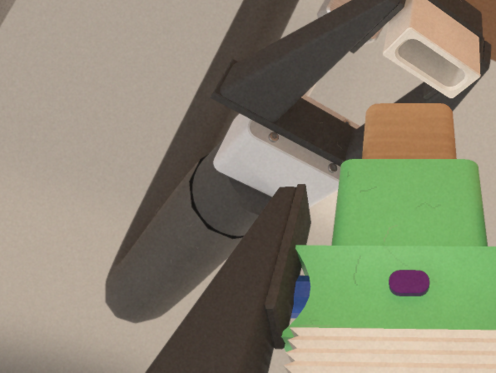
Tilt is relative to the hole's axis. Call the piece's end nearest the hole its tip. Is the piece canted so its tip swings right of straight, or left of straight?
Left

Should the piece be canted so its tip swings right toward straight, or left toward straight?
Right

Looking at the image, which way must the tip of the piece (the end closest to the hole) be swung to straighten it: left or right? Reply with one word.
right

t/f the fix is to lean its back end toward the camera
true

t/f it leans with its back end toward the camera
false

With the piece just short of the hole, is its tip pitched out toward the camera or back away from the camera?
Out toward the camera

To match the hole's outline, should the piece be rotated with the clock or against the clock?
with

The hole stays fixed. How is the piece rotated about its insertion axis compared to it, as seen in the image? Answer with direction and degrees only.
counterclockwise 38 degrees

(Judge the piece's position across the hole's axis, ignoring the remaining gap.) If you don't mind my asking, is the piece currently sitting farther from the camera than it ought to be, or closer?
closer

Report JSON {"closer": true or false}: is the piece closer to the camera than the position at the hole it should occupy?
{"closer": true}

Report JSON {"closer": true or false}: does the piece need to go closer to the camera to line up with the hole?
{"closer": false}

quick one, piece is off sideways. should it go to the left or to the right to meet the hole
to the right

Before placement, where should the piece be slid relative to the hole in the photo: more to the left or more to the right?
It should be slid more to the right.

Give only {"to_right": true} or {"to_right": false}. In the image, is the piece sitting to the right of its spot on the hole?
{"to_right": false}
